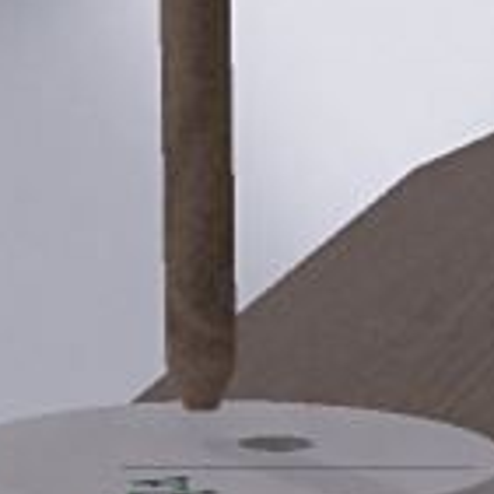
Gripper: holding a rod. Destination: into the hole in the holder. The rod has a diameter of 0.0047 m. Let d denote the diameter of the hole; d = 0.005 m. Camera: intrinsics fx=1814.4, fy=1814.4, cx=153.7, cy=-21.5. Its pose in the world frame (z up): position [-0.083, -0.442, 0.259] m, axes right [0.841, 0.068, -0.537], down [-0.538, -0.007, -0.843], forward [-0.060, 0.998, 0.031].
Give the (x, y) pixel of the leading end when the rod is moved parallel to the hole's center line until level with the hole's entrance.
(201, 436)

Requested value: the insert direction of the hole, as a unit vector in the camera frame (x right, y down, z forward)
[0.00, 1.00, -0.06]

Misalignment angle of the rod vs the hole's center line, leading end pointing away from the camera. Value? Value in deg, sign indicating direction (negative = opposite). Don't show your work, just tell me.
3

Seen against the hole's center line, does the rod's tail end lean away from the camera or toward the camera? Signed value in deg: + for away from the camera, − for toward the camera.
-3

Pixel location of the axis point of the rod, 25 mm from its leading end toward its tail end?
(195, 24)

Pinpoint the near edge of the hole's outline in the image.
(277, 451)

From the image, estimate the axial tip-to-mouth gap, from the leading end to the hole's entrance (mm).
1.8 mm

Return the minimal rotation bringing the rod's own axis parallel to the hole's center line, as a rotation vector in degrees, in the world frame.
[-3, 1, 2]

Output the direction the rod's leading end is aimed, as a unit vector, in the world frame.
[-0.52, -0.01, -0.85]

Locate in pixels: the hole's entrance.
(276, 443)

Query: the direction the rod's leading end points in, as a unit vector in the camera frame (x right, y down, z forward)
[0.02, 1.00, 0.00]

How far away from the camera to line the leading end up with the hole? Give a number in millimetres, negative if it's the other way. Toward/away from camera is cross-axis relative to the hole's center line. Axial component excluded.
-2.2

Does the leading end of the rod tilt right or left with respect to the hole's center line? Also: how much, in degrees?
Right, 1 degree

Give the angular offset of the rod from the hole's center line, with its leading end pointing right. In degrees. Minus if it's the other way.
1

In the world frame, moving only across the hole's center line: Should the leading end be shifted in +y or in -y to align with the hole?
-y

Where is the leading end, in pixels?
(201, 407)
